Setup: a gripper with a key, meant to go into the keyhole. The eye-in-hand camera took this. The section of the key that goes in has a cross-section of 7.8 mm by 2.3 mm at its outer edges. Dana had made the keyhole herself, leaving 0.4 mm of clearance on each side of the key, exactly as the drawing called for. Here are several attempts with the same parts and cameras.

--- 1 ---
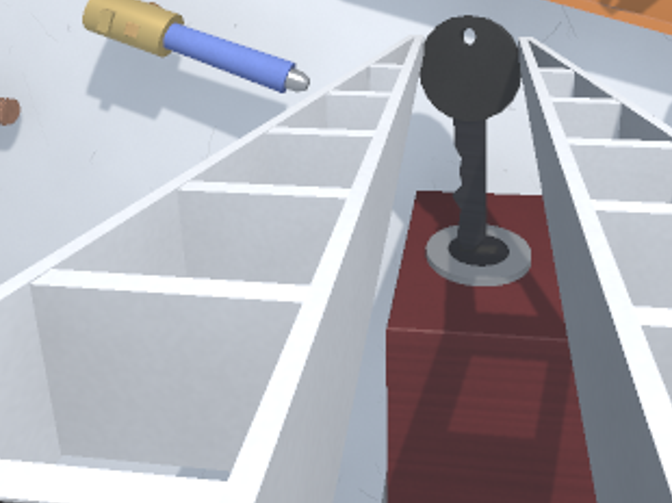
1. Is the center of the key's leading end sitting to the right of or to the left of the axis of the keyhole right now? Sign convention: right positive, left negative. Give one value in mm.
-2.1

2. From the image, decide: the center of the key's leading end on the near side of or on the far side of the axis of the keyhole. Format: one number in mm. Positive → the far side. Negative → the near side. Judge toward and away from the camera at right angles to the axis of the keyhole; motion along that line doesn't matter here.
-0.3

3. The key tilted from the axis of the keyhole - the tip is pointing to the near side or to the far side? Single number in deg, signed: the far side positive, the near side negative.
-9
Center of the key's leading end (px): (469,247)
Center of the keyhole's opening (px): (478,249)
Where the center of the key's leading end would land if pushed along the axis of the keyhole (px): (469,249)
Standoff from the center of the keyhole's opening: 0.4 mm

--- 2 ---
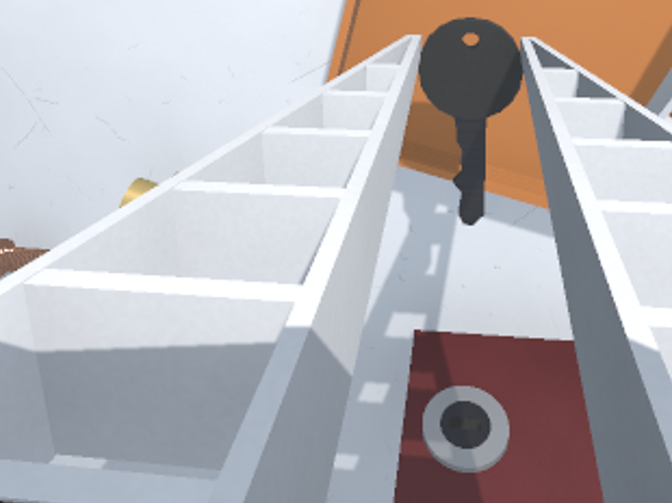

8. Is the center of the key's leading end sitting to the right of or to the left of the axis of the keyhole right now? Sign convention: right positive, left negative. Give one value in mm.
0.0

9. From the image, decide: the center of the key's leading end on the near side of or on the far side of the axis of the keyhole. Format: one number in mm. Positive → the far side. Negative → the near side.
0.0

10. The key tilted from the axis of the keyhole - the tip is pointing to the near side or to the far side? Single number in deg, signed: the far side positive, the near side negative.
0

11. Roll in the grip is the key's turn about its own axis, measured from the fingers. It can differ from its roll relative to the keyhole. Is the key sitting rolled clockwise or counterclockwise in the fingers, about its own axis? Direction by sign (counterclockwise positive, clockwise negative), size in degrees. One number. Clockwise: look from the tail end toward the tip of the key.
0

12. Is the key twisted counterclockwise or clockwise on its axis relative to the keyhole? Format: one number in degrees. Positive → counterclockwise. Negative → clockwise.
0
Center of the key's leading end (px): (468,222)
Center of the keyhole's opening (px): (465,423)
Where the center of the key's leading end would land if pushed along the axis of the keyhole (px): (465,423)
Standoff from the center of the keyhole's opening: 62.3 mm

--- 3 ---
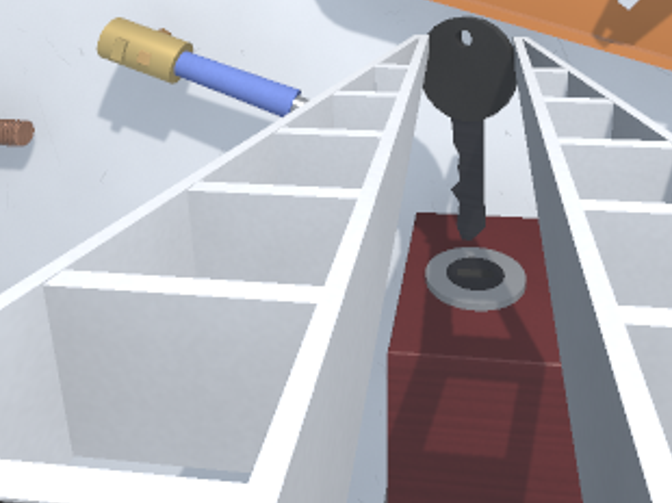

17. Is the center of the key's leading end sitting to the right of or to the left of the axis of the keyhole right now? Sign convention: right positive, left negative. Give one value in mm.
-1.8

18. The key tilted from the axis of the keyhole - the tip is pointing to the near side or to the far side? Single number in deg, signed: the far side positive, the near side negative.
-1

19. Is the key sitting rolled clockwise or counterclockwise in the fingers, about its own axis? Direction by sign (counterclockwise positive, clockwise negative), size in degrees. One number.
-23

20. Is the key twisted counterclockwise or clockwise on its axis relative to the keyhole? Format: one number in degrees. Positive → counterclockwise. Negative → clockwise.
-23
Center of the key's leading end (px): (467,237)
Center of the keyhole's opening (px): (475,273)
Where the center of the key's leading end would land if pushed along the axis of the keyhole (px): (467,272)
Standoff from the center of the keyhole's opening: 8.7 mm

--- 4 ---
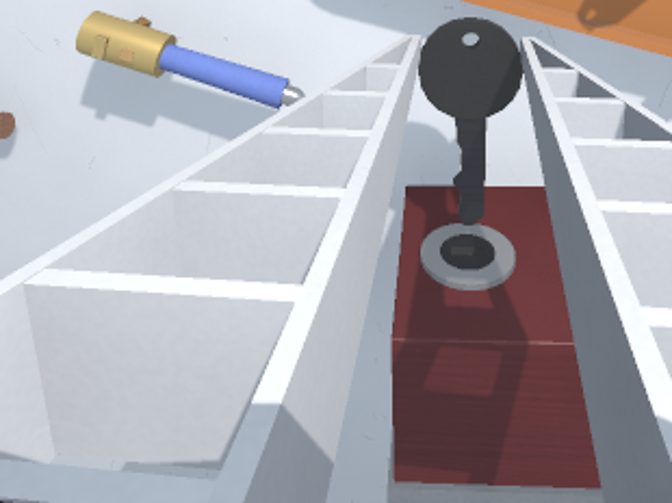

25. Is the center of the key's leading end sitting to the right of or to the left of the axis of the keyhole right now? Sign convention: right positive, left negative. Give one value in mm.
0.0

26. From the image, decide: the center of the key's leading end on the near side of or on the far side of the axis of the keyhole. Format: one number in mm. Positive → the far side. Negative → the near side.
0.3

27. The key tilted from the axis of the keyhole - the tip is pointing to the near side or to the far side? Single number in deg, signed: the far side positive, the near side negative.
0

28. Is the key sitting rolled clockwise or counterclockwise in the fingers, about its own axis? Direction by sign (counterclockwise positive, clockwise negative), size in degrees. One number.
3

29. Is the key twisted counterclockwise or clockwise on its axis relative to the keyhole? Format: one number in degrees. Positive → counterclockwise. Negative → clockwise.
0
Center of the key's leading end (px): (467,222)
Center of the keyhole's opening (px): (467,251)
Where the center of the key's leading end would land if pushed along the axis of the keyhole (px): (467,250)
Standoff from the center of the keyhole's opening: 7.9 mm

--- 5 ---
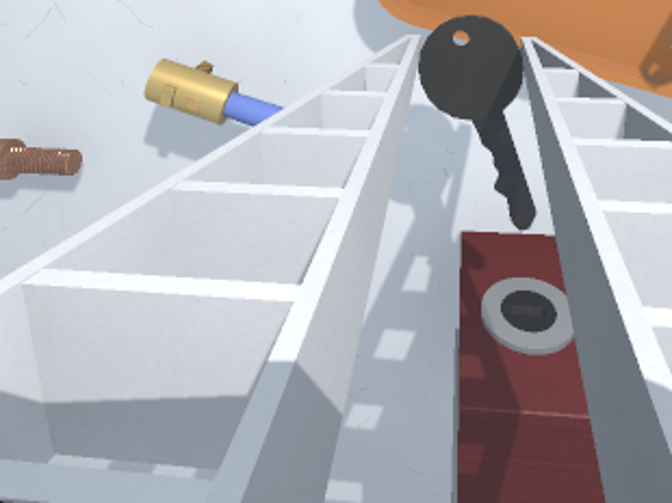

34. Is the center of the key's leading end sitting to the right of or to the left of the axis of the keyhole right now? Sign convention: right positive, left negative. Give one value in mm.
-1.8

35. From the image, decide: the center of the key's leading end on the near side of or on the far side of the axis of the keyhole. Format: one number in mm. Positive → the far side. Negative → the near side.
-3.0

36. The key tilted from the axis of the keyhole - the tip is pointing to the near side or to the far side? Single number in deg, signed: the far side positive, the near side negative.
-5

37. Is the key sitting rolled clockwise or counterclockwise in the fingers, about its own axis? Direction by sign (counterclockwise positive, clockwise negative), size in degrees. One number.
-1

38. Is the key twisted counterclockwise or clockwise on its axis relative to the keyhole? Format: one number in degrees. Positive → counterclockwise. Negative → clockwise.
-1
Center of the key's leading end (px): (524,227)
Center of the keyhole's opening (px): (528,310)
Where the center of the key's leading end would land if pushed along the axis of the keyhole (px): (520,318)
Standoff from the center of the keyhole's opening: 25.3 mm

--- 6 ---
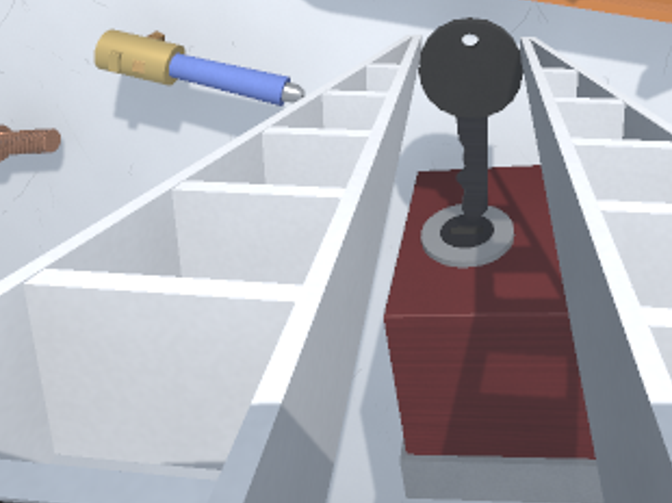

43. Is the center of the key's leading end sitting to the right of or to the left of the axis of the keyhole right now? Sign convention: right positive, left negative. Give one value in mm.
1.7

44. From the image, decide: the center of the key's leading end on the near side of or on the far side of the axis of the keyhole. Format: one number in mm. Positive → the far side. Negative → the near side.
-0.5

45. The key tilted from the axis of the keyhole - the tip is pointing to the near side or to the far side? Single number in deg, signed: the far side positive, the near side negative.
3

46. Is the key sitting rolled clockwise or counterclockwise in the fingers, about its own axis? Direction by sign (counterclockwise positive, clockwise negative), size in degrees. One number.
0

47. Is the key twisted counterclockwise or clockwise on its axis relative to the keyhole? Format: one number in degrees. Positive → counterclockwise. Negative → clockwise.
2
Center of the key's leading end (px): (471,217)
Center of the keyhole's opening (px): (466,230)
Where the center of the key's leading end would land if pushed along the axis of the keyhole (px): (473,230)
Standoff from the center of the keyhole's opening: 3.9 mm

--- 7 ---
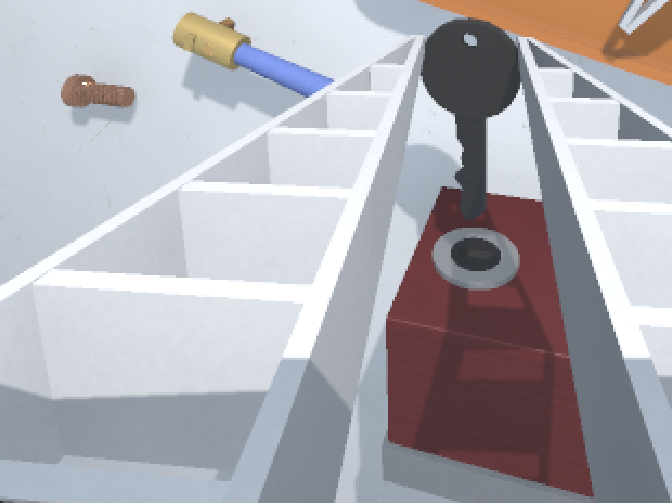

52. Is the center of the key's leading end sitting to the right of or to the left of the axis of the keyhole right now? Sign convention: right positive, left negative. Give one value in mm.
-1.7

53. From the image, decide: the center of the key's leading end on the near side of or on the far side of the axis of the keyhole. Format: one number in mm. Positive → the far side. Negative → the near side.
-9.1

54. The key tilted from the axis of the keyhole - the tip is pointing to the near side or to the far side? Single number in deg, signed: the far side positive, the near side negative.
3

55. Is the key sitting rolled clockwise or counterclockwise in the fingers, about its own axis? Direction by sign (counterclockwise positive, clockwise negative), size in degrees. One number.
-15

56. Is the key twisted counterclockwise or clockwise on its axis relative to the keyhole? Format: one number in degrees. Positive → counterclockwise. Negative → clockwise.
-5
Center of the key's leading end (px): (469,216)
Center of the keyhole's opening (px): (475,253)
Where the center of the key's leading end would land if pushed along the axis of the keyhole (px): (469,276)
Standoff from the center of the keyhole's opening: 17.6 mm

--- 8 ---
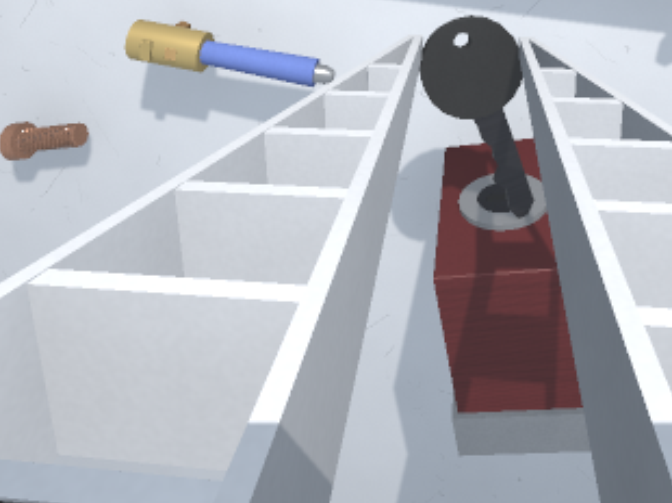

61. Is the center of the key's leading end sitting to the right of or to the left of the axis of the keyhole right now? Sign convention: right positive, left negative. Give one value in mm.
4.0

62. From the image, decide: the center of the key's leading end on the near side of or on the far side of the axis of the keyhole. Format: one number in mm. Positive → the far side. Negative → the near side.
-8.8
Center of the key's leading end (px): (521,214)
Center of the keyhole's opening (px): (503,196)
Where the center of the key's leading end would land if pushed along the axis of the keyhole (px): (521,215)
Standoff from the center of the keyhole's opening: 0.4 mm
